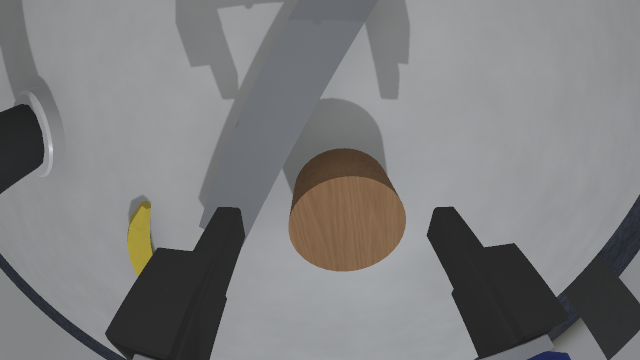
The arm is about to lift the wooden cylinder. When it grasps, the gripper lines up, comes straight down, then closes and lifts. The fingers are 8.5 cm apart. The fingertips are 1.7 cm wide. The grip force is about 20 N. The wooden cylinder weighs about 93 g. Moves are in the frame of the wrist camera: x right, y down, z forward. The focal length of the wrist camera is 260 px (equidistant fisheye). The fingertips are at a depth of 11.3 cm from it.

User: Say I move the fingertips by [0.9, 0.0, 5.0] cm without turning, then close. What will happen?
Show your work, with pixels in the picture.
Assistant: Open fingertips: [280, 209] and [410, 208]
Their height above the table: 2.2 cm
Way in: clear.
The fingers overlap it by 2.0 cm from their tips.
Width at the pads: 6.7 cm
Once gripped, the pads press on it head-on.
Weight: about 93 g
Center of mass: [344, 210], 0.2 cm horizontally from the middle of where it's gripped
The pads can hold that.
Answer: It's held firmly, and lifts cleanly.
